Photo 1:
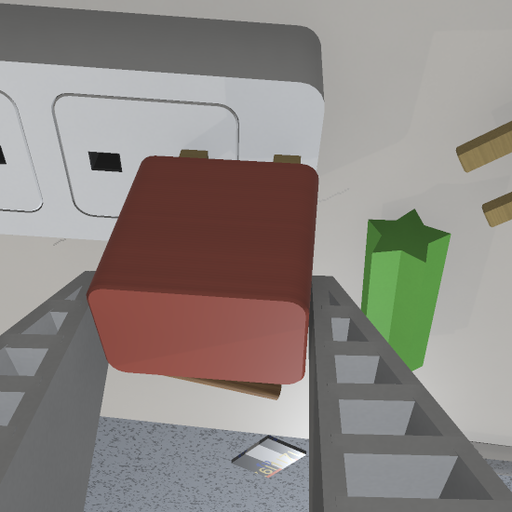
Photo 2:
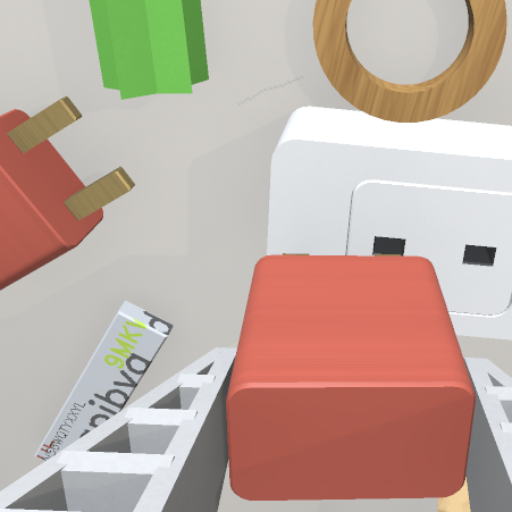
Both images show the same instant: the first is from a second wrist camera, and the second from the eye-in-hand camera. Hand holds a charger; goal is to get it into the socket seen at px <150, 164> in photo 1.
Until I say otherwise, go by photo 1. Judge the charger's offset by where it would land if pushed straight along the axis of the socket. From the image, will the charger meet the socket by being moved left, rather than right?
Yes

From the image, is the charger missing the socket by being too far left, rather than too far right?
No

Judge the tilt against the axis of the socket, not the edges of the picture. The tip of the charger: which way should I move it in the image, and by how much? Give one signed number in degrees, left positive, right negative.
4°

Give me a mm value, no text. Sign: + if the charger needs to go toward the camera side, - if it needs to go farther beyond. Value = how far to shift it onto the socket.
-8.4

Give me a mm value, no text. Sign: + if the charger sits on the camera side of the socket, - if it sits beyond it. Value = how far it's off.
8.4

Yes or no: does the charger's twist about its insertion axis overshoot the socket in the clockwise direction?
No

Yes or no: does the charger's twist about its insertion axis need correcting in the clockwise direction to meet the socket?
Yes
